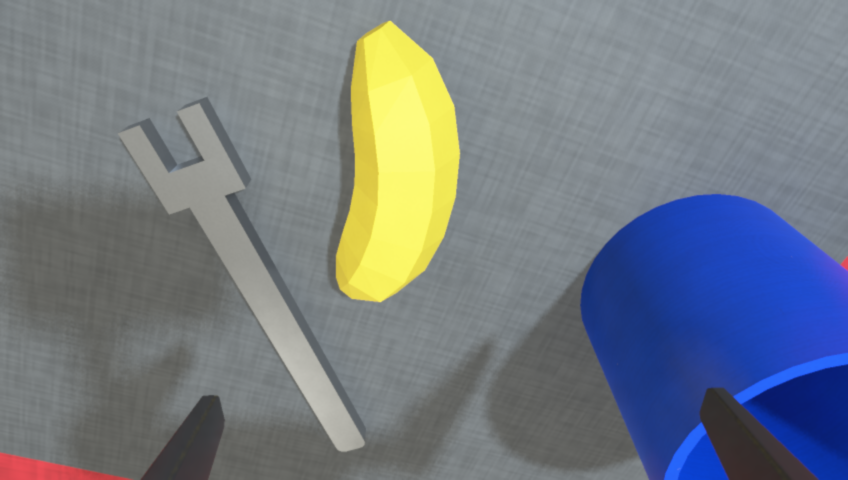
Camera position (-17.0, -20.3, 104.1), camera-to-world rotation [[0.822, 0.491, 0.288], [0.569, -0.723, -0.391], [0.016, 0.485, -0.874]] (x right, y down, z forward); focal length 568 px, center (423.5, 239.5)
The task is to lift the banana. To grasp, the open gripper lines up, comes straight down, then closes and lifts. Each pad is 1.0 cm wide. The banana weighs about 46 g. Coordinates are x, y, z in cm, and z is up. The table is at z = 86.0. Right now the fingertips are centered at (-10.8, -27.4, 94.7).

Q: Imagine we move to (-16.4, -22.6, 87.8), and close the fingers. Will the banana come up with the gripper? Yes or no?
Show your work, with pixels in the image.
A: Open fingertips: (183, 21) and (584, 18)
Their height above the table: 1.8 cm
Way in: clear.
Between the pads: nothing. They close 0.6 cm to the side of it.
Answer: No

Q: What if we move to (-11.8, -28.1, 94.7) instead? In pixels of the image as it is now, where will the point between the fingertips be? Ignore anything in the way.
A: (408, 405)

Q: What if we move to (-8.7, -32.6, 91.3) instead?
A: (413, 450)

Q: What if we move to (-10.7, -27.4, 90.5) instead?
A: (455, 298)
